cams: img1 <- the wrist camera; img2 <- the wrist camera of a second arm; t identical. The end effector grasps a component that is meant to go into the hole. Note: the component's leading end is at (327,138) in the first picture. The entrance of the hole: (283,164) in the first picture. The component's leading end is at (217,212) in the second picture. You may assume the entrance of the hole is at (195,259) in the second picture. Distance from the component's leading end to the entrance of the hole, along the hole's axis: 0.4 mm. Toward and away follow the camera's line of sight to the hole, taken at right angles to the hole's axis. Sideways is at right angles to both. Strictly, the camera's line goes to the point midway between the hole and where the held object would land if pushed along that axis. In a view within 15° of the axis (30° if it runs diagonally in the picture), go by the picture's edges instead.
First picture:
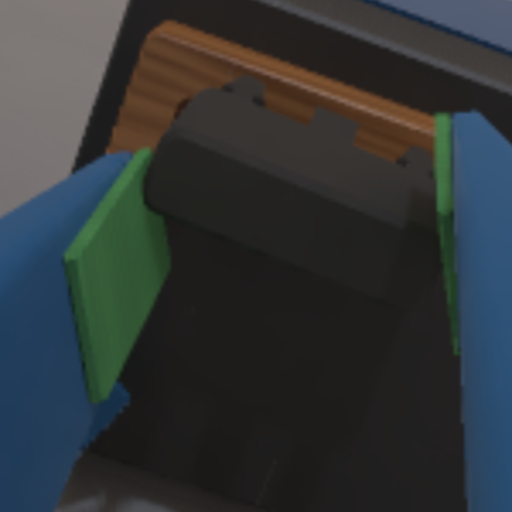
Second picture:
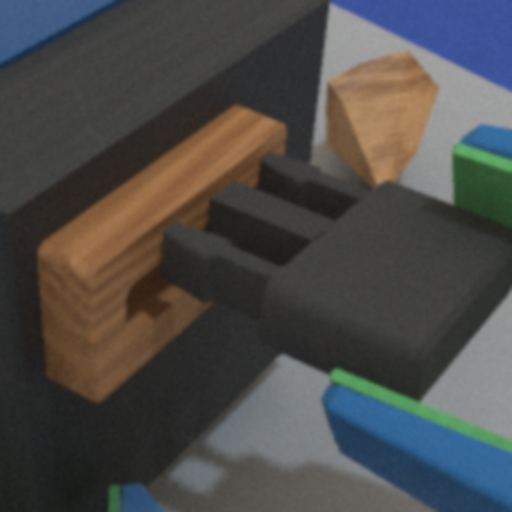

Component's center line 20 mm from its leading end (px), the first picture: (312,178)
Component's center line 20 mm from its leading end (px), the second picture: (342,264)
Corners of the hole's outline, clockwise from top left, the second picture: (125,290), (259,182), (255,234), (126,343)
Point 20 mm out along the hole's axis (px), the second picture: (316,316)
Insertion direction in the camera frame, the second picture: [-0.83, -0.44, 0.33]
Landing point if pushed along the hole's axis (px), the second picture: (215,211)
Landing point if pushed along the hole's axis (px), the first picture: (328,137)

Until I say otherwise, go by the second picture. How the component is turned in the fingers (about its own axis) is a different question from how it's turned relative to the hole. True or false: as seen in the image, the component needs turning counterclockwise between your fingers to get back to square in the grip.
True

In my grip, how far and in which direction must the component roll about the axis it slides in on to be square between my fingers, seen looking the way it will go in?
30.3° counterclockwise

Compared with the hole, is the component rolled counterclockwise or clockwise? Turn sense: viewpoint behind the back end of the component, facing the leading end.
Clockwise

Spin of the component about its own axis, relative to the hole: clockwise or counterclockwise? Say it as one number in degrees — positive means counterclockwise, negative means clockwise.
-3.4

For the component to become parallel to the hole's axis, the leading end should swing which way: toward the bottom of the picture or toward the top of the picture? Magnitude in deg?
Up, 1.2°

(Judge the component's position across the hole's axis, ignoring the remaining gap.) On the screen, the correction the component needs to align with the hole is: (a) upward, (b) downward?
(b) downward

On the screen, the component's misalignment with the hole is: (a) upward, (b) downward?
(a) upward

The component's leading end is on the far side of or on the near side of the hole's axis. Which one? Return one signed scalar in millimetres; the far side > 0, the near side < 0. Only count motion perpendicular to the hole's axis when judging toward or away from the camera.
-0.3

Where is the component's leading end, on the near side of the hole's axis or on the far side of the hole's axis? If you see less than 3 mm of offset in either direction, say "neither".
neither

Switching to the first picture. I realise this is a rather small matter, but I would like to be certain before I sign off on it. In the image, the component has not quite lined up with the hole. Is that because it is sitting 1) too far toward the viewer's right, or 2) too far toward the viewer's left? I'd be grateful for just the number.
1

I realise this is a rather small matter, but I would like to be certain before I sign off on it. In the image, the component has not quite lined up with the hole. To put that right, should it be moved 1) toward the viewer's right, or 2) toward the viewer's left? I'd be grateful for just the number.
2

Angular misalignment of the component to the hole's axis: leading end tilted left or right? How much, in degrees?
Left, 1.3°

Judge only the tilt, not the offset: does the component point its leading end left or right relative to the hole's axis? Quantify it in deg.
Left, 1.3°
